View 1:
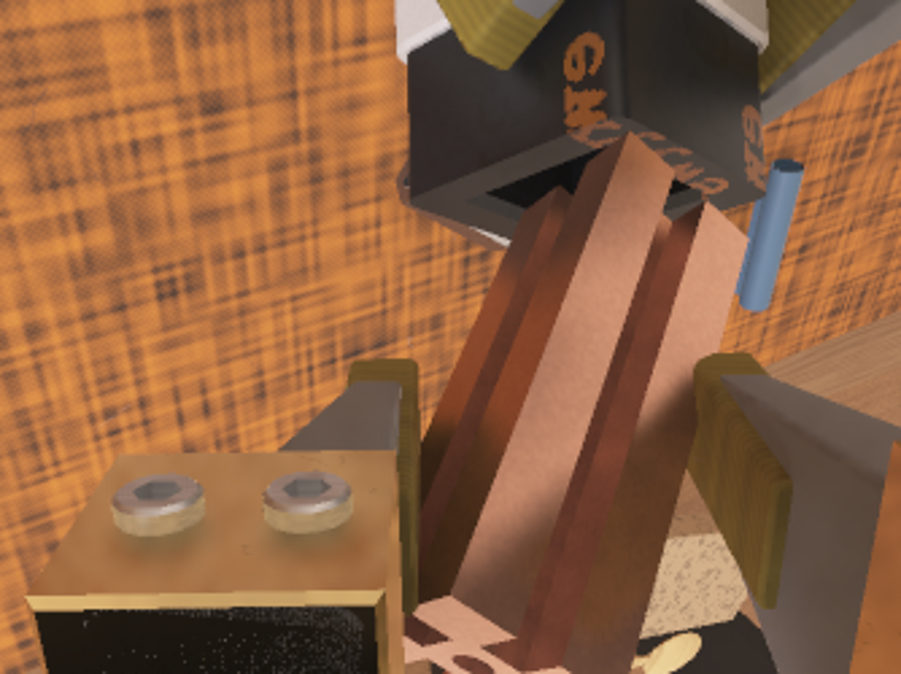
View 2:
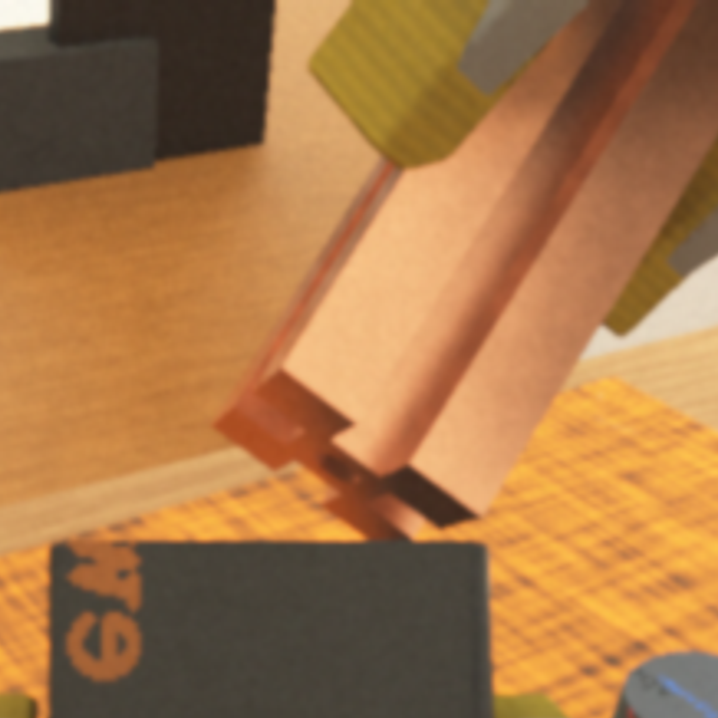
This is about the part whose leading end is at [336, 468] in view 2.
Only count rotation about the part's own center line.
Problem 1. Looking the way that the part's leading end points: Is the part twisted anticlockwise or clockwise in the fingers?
clockwise

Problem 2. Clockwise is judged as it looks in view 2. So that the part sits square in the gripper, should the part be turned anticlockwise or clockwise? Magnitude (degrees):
clockwise, 35 degrees
